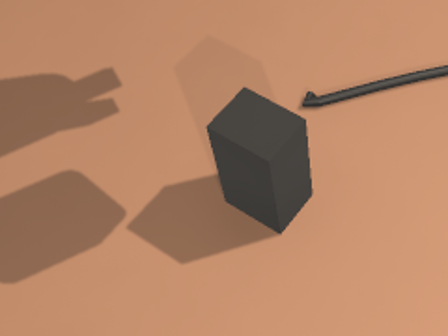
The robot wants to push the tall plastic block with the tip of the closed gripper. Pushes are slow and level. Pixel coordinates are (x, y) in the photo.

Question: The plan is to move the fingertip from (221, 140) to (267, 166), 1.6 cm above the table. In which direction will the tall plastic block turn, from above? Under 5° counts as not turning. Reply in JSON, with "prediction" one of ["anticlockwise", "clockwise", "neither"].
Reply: {"prediction": "clockwise"}

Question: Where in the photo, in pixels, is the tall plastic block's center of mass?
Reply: (263, 163)
